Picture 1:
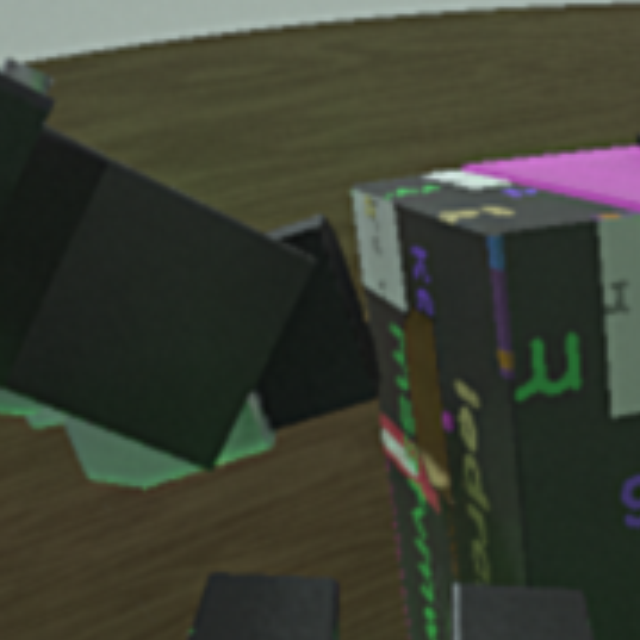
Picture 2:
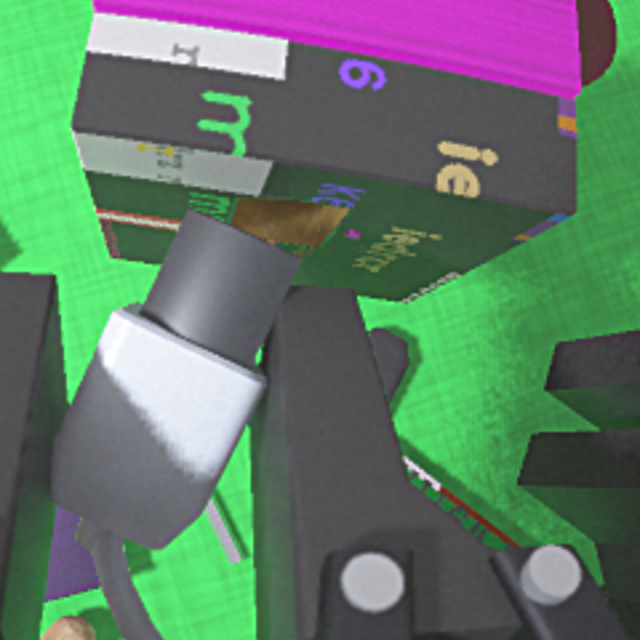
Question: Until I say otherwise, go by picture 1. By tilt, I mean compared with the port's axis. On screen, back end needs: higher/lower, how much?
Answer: Higher, 7°
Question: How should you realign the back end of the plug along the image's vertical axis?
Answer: Tilt it up
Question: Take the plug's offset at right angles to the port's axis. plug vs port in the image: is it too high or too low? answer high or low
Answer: high
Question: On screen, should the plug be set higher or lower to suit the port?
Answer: lower
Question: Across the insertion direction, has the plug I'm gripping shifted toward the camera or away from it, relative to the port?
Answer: It has shifted away from the camera.
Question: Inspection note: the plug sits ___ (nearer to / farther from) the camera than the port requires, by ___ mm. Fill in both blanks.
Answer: Farther from, 3.0 mm
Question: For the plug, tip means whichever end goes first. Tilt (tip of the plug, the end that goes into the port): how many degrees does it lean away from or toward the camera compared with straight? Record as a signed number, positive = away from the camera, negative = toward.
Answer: -19°
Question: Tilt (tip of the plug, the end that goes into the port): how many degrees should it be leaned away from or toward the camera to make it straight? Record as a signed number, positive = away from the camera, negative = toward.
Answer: 19°
